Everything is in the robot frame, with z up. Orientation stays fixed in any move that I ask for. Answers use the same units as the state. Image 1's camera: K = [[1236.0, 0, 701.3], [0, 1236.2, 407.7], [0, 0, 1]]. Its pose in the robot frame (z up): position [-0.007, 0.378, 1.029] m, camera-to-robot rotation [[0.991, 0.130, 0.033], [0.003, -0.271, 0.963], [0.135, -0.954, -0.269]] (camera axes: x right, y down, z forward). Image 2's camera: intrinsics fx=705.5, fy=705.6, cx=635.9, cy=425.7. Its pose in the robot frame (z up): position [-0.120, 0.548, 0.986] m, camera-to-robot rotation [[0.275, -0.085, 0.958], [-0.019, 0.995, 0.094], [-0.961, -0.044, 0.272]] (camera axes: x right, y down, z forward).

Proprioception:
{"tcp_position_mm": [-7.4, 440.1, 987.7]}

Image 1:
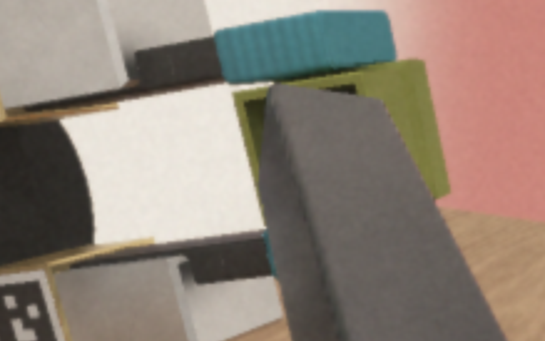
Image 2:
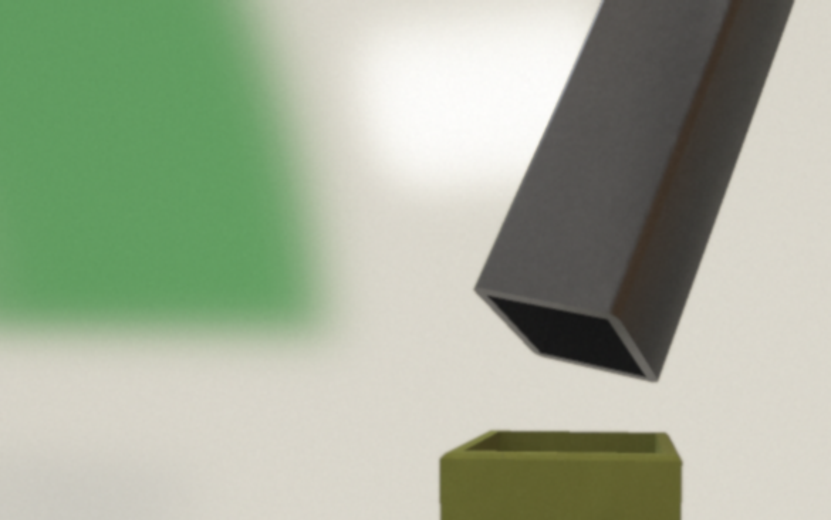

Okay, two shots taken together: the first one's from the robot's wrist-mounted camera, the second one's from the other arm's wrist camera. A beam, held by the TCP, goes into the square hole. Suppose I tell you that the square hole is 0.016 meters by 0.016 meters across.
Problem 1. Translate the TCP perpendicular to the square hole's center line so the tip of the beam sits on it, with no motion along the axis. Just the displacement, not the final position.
[-4.0, 0.0, -1.7]
